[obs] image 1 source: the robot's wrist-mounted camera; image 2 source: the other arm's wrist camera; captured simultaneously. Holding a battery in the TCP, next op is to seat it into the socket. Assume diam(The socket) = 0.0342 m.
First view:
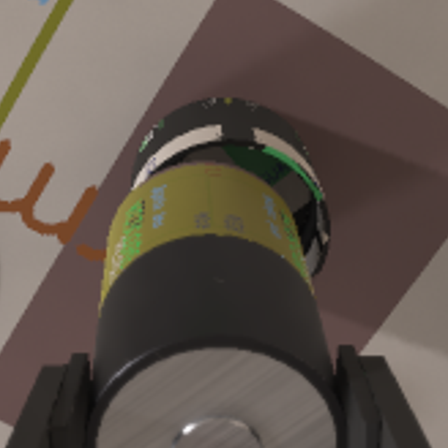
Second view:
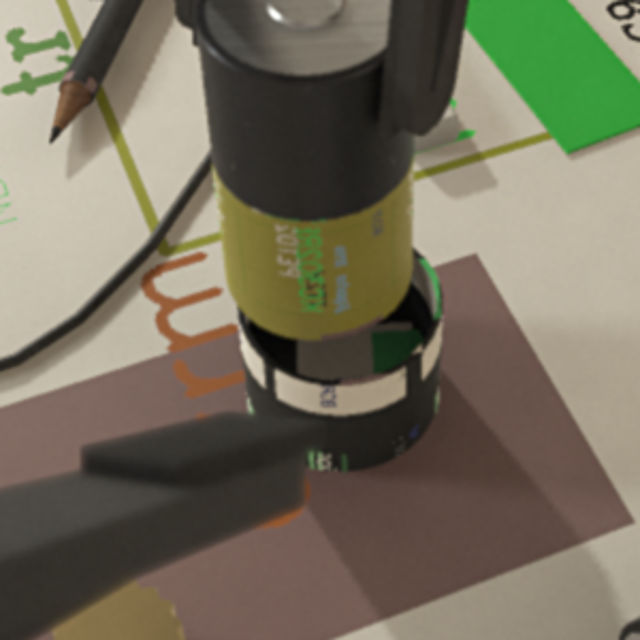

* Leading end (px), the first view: [203, 250]
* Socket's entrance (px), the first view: [228, 236]
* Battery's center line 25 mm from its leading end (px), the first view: [208, 317]
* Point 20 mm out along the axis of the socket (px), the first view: [234, 284]
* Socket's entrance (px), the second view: [340, 301]
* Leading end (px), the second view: [318, 265]
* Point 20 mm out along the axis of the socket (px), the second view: [337, 227]
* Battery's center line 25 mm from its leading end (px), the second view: [314, 169]
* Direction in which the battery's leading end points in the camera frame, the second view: [0.00, 0.69, 0.72]
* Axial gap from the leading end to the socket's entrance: 6.5 mm
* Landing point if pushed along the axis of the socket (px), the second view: [320, 288]
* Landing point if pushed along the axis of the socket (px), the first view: [202, 235]
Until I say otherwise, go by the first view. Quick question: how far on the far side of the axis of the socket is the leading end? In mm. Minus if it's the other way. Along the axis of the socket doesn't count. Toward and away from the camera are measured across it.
-0.6
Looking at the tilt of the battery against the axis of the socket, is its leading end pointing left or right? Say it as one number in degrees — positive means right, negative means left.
0
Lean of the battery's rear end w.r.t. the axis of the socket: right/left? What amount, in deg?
0°
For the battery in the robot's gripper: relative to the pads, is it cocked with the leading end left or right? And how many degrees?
1° left
